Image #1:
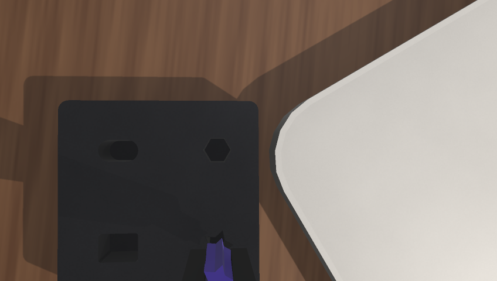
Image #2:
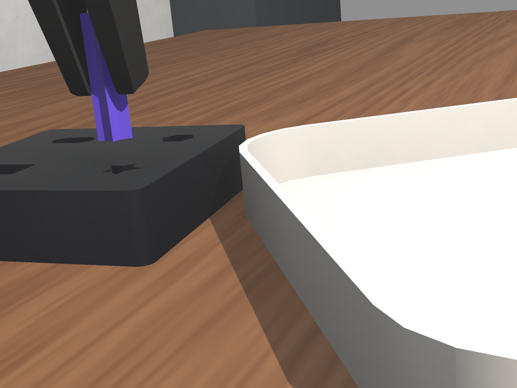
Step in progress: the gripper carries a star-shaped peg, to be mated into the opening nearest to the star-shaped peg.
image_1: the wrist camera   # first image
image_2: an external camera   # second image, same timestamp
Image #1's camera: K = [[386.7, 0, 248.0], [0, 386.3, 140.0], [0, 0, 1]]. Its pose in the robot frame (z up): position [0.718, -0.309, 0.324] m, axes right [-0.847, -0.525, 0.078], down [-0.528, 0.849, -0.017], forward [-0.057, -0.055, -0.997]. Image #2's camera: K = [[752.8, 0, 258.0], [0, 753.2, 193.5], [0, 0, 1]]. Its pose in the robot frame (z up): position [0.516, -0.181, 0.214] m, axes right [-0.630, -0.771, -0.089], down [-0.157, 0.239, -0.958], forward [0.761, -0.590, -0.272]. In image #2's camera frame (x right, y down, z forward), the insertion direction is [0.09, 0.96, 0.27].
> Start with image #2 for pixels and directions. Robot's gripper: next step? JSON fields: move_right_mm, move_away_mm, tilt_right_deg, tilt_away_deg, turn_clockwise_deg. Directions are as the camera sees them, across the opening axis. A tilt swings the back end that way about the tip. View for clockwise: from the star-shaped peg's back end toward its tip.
{"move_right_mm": -0.2, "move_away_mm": -0.1, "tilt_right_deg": 0, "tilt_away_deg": 0, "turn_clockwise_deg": 0}
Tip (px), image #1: (217, 250)
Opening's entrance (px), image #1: (217, 245)
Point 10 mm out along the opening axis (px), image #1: (217, 252)
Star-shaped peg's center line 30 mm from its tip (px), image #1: (217, 277)
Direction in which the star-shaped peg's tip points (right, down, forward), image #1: [-0.07, 0.02, 1.00]
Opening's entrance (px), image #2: (120, 168)
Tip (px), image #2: (116, 138)
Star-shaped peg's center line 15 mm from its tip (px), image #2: (108, 83)
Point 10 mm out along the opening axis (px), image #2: (115, 132)
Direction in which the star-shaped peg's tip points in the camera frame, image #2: [0.09, 0.96, 0.27]
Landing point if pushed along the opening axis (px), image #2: (121, 168)
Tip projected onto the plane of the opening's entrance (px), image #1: (218, 244)
